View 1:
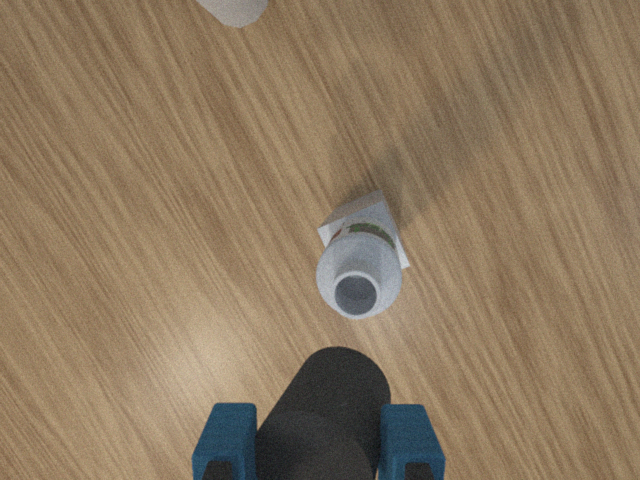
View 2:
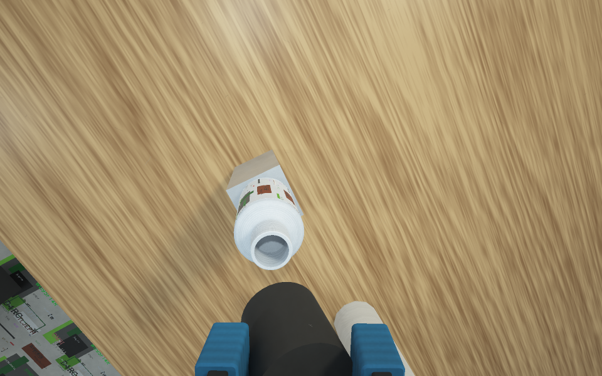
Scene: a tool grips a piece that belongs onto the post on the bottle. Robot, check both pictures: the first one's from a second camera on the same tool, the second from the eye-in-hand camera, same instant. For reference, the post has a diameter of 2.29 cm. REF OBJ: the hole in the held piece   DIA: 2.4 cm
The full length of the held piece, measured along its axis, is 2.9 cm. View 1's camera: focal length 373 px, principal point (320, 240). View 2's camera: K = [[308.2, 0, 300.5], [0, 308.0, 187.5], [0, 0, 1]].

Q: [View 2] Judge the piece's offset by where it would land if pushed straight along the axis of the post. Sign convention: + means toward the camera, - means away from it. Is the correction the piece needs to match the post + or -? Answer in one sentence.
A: The correction is -.
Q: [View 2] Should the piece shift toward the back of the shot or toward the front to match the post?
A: Toward the back
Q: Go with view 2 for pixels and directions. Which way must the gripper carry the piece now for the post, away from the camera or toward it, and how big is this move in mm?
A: Away from the camera, 4.9 mm.
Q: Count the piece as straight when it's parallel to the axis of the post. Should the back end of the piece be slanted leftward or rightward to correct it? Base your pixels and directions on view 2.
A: It should be slanted leftward.
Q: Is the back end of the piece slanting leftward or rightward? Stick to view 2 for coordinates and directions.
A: It slants rightward.
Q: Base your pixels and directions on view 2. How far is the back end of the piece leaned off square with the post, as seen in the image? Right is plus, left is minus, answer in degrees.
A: 9°
